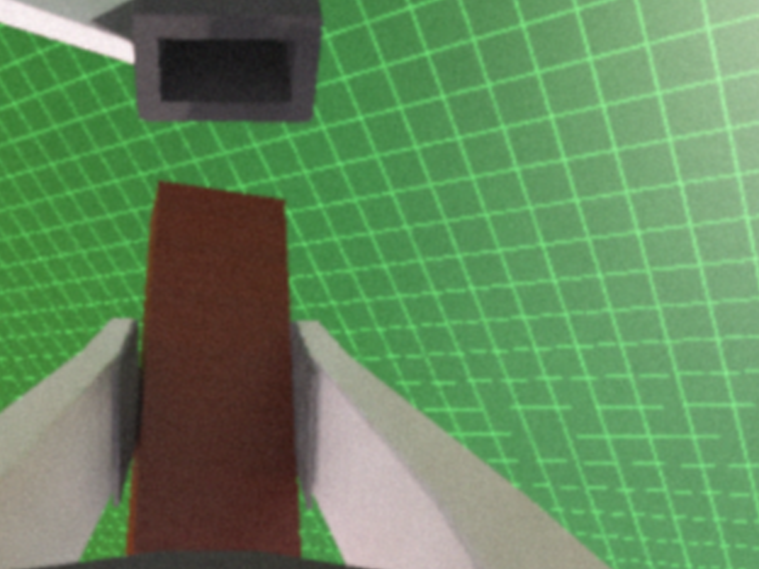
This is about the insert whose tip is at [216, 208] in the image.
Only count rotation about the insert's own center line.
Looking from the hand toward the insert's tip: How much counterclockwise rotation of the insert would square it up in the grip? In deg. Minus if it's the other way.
11
